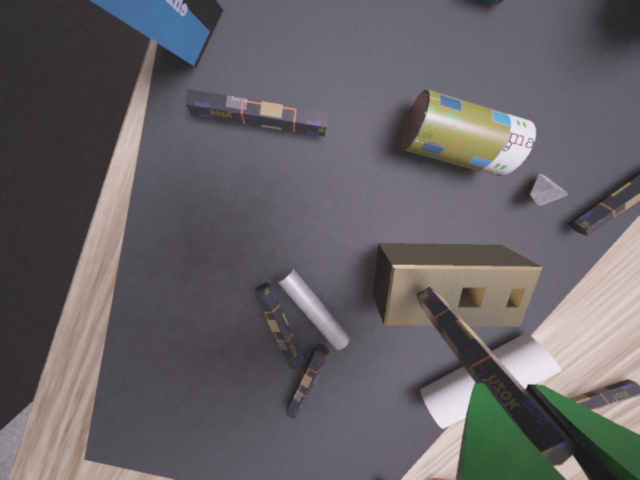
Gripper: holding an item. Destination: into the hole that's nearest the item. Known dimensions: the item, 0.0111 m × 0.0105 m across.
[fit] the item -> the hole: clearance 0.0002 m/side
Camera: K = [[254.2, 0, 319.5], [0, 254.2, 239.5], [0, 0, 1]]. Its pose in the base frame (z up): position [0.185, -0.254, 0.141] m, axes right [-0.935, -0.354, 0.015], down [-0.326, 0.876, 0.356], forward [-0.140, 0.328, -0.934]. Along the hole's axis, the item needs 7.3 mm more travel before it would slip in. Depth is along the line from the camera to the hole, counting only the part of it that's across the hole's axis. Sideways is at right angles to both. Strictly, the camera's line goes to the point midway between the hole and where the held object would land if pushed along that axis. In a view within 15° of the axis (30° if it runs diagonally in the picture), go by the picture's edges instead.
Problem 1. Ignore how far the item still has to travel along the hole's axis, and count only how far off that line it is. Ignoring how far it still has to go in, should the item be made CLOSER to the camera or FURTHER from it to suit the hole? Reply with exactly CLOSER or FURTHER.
FURTHER

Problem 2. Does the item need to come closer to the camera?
No.

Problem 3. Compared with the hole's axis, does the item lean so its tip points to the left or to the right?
left

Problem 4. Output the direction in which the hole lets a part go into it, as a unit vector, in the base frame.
[0.00, 0.00, -1.00]

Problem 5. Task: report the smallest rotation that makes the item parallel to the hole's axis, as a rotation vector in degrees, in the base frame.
[0, 5, 0]

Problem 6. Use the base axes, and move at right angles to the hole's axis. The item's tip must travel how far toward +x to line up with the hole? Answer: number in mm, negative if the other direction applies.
-4

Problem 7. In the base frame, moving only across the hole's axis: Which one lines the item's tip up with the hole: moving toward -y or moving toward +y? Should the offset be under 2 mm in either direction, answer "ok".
+y

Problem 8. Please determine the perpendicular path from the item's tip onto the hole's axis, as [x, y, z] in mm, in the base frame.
[-4.4, 2.7, 0.0]

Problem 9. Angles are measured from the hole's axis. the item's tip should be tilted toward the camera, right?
no

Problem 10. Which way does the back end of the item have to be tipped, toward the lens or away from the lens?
Toward the lens
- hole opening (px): [427, 297]
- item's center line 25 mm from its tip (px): [460, 337]
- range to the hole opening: 14.4 cm
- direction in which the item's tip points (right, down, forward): [-0.10, -0.39, 0.92]
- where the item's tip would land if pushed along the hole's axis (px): [422, 290]
